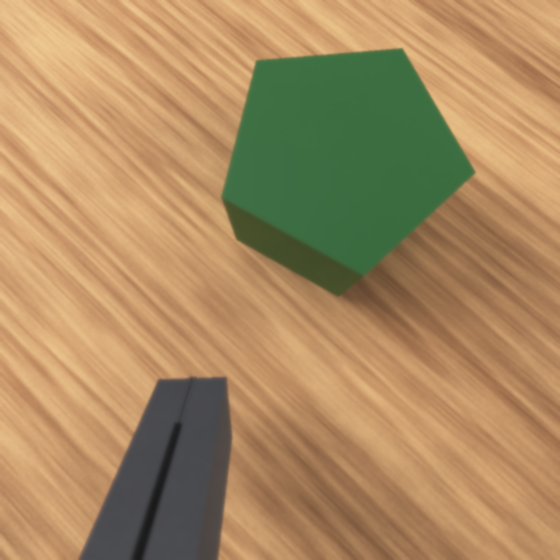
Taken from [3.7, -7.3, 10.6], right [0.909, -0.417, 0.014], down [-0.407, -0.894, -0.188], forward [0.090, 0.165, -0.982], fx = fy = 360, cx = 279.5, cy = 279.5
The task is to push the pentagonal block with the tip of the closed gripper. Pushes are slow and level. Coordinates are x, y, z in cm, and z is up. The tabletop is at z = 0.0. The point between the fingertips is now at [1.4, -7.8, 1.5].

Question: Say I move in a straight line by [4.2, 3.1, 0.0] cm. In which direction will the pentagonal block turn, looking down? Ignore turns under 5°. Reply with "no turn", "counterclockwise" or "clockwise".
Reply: no turn
